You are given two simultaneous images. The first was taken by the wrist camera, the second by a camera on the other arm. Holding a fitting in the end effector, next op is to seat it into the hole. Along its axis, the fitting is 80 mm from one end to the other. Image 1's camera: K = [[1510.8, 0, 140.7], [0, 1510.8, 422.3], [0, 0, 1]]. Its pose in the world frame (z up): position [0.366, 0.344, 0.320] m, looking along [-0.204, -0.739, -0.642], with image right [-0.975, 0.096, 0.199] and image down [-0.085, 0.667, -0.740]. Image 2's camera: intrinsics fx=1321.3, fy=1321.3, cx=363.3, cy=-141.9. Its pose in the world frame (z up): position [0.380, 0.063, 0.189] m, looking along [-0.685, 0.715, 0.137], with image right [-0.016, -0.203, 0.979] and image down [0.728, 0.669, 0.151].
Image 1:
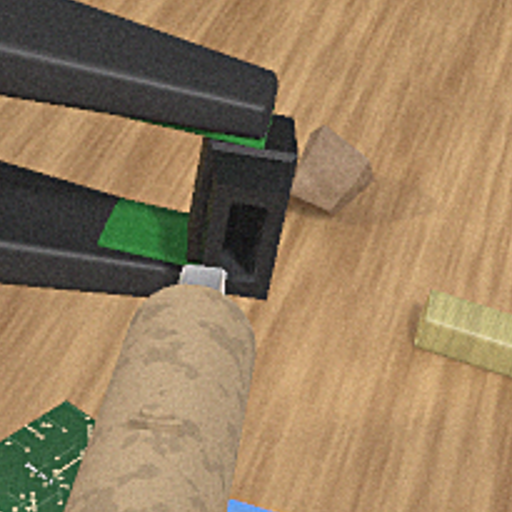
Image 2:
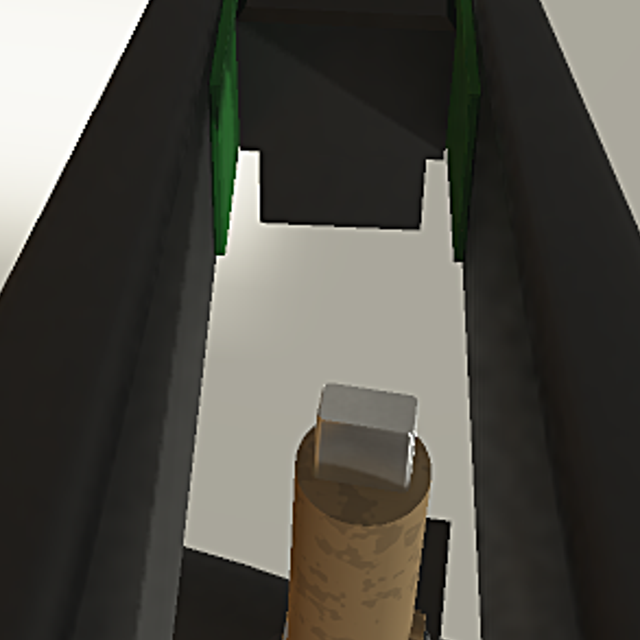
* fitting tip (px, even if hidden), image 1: [201, 307]
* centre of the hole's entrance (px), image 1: [242, 243]
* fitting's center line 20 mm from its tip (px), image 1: [179, 390]
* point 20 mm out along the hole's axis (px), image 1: [245, 308]
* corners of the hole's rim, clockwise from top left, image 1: [231, 201], [270, 208], [254, 284], [215, 278]
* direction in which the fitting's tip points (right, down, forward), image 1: [0.15, -0.50, 0.85]
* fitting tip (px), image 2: [368, 407]
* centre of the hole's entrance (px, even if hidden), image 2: [342, 187]
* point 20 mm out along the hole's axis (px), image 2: [339, 307]
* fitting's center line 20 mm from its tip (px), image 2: [358, 518]
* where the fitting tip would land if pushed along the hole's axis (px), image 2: [377, 238]
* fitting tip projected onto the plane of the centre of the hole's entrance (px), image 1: [203, 211]
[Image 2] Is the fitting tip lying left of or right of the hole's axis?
right
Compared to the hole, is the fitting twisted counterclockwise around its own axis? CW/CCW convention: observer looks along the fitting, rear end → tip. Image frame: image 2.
yes
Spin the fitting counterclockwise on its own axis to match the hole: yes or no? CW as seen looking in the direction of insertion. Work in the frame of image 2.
no
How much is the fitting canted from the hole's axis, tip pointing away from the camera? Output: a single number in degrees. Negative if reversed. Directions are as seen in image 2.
6
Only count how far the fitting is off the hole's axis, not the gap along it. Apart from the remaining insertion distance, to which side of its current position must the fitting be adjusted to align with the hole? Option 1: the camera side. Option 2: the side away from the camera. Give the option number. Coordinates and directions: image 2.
2
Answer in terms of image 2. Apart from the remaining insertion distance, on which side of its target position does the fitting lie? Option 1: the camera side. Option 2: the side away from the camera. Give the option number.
1
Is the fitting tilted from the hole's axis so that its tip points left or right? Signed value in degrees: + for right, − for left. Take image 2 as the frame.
1
